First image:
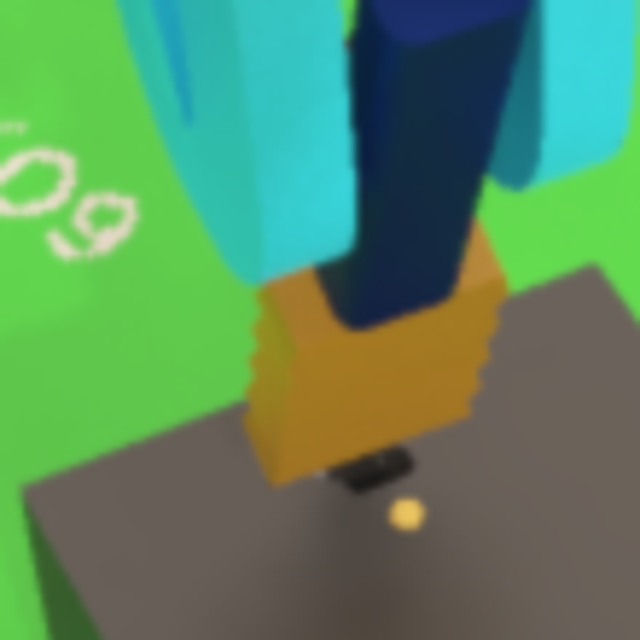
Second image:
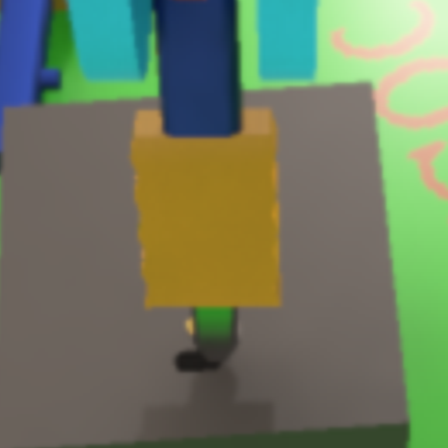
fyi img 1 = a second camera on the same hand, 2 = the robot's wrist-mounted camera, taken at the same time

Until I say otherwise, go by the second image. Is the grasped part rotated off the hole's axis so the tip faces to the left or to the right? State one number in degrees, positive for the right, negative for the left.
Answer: -4.0
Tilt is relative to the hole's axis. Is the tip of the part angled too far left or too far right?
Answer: Too far left
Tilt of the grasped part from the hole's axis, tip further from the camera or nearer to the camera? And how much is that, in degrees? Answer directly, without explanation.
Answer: 16.6° nearer
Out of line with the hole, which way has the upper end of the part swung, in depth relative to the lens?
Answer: Away from the lens
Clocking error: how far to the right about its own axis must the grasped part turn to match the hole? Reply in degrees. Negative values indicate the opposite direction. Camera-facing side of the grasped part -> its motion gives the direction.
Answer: +3.1
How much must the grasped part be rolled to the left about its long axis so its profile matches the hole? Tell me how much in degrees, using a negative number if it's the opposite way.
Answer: -3.1
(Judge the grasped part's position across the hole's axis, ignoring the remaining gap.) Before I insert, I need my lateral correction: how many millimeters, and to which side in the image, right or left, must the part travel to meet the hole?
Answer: 2 mm, left
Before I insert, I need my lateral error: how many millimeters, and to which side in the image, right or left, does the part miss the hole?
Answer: 2 mm, right
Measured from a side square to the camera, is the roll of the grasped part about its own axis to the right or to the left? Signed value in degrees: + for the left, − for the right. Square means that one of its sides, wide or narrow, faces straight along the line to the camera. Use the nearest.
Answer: +4.5
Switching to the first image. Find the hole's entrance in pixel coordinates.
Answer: (377, 469)
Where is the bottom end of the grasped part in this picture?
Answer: (346, 468)
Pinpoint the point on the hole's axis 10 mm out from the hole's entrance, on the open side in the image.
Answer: (376, 368)
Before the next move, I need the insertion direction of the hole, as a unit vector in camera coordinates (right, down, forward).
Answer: [-0.04, 0.51, 0.86]
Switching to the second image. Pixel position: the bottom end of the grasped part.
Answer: (217, 357)
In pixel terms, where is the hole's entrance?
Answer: (198, 360)
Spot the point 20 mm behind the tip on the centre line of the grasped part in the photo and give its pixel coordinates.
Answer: (207, 195)
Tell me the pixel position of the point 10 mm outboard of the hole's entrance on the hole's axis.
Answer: (189, 305)
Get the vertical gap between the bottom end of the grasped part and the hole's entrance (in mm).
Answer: 1
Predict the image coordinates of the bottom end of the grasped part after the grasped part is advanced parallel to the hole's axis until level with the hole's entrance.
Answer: (218, 361)
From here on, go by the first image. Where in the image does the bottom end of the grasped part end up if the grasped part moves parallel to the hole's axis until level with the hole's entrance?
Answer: (347, 477)
